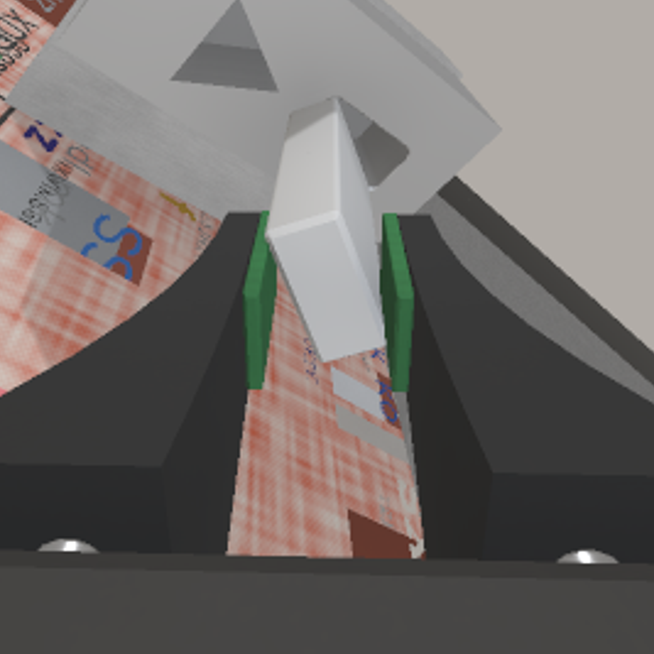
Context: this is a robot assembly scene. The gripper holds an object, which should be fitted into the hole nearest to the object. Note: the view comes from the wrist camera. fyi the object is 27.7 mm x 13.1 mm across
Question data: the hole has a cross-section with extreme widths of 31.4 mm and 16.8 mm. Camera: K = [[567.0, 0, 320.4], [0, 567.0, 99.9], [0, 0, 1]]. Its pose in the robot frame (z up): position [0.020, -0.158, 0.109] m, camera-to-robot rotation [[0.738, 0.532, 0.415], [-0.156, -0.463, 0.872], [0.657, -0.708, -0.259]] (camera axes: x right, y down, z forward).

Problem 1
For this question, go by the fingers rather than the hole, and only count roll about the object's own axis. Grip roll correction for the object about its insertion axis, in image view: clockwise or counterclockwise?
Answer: clockwise

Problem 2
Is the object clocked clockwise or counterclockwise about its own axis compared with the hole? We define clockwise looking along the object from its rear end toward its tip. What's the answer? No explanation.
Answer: Clockwise

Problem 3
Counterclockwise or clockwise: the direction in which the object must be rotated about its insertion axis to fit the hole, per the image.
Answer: counterclockwise

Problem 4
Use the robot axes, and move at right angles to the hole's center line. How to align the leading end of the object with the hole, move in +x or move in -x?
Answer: +x

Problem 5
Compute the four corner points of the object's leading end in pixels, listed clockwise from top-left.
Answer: [294, 113], [333, 100], [364, 185], [326, 197]

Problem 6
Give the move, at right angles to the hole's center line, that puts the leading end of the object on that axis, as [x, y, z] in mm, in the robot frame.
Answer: [8.3, 0.0, 3.0]

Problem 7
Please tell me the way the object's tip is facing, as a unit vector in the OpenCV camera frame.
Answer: [0.02, -0.31, 0.95]

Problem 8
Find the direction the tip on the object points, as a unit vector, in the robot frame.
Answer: [0.24, 0.97, -0.01]

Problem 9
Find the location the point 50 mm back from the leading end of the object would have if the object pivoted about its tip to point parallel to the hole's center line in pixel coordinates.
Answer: [375, 294]

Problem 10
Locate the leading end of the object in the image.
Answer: [330, 150]

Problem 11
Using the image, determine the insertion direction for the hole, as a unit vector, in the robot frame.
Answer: [0.00, 1.00, 0.00]

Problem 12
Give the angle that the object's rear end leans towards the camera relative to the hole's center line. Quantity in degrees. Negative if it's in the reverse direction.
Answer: 12

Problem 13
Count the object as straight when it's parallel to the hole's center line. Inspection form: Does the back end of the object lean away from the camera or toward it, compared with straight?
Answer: The back end leans 12° toward the camera.

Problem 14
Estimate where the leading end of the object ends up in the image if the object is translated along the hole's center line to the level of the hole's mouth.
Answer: [326, 137]

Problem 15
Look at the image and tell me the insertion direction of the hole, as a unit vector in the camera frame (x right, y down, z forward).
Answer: [-0.16, -0.46, 0.87]

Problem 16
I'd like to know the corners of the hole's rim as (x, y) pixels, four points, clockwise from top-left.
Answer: [333, 93], [413, 152], [373, 191], [292, 137]

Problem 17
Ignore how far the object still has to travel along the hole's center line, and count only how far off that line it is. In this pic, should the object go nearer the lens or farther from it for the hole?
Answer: Farther

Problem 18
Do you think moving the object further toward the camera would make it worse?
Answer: Yes

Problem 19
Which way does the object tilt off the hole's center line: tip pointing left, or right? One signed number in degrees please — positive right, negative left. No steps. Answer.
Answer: 6

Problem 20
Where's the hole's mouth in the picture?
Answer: [354, 145]

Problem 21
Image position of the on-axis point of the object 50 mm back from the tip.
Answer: [329, 260]

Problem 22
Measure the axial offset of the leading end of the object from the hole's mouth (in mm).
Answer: 6 mm
